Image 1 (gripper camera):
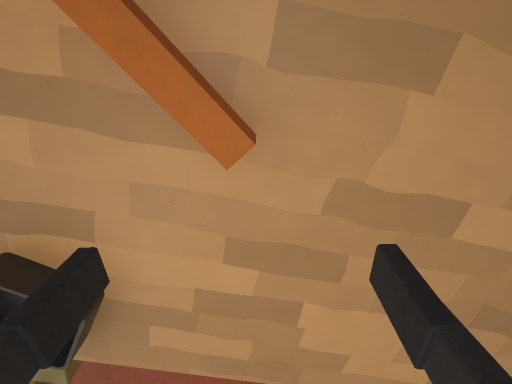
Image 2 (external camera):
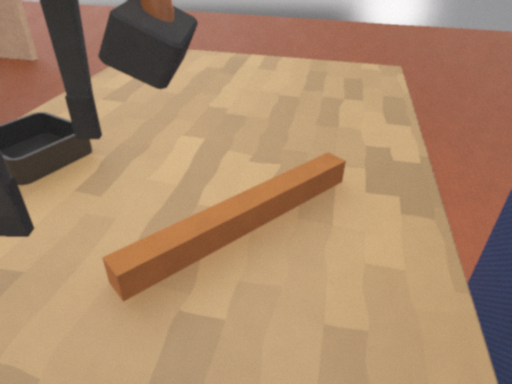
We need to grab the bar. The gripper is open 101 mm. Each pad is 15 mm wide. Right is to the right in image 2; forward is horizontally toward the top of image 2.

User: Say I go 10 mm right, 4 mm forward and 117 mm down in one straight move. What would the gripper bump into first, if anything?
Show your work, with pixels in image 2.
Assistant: Path of the gripper's tip: (58, 176) to (111, 297)
Height above the table: 110 mm to -7 mm
After 111 mm, a finger hits the table at (137, 243).
Answer: The table
